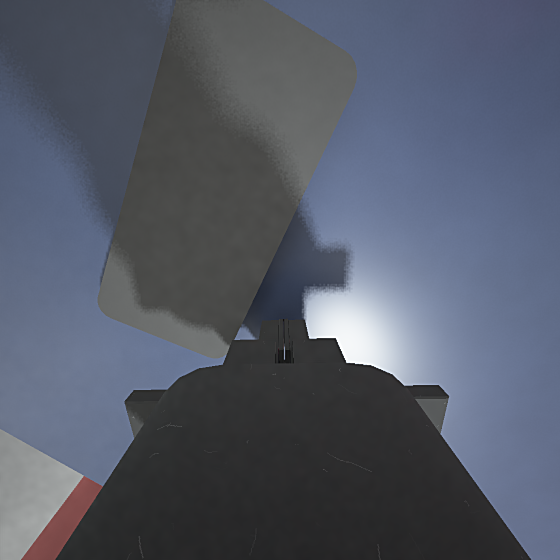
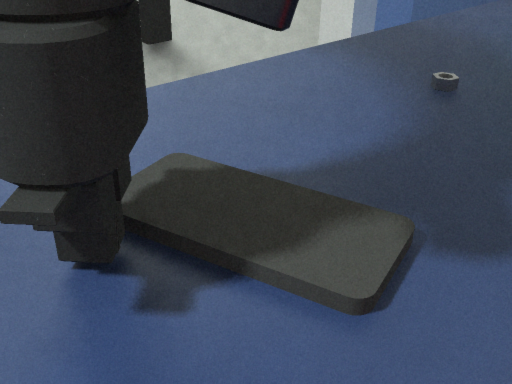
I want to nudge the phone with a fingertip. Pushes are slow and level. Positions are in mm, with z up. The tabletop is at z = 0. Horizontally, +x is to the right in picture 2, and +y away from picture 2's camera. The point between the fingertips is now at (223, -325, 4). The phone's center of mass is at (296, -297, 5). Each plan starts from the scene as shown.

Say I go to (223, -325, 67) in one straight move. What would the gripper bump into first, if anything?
Nothing

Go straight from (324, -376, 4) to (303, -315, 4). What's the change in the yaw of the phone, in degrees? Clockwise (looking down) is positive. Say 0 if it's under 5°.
-24

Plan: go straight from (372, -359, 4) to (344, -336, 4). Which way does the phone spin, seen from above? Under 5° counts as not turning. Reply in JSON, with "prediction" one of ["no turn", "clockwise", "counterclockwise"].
{"prediction": "no turn"}

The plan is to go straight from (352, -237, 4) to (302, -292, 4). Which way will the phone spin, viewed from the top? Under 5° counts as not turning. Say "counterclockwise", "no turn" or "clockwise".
no turn

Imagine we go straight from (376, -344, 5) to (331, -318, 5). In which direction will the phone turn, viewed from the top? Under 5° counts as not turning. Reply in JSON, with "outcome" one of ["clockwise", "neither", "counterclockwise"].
{"outcome": "neither"}

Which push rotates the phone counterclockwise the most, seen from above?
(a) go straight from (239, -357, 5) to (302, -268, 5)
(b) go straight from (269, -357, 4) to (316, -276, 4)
(b)
